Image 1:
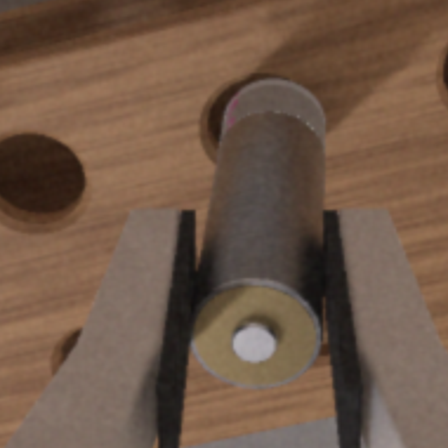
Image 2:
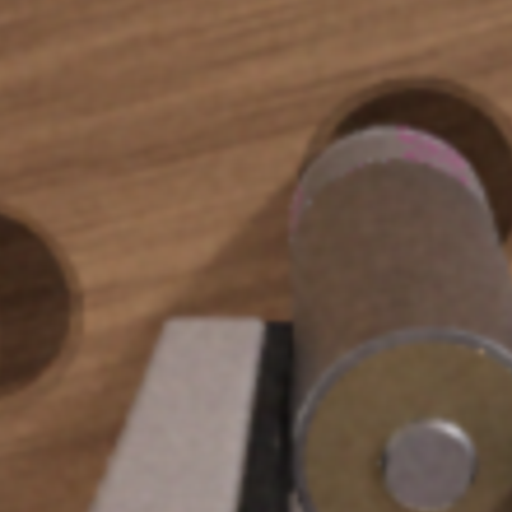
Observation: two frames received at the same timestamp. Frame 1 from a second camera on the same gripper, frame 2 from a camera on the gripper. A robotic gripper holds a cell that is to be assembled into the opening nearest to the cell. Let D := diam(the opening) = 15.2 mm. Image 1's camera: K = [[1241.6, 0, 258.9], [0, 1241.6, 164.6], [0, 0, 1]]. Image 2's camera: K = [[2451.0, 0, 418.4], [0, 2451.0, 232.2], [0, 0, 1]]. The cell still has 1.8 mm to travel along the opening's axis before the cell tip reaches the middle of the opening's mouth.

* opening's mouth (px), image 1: (260, 129)
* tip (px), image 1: (274, 124)
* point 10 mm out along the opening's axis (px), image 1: (260, 161)
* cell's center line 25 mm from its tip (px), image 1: (266, 215)
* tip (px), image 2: (388, 223)
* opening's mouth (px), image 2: (417, 194)
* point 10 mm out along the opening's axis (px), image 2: (417, 230)
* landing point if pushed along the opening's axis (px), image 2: (389, 217)
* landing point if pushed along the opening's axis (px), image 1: (274, 118)

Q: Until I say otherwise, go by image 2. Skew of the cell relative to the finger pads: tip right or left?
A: left

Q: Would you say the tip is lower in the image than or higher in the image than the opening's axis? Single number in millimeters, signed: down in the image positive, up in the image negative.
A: 1.7

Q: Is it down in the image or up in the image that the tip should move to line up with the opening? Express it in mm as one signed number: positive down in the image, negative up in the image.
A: -1.7

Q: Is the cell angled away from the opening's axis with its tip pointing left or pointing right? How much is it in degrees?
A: 3° left

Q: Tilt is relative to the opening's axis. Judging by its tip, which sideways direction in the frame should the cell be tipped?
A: Right

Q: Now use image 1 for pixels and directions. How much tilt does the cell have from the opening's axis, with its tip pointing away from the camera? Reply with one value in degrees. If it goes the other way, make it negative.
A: -1
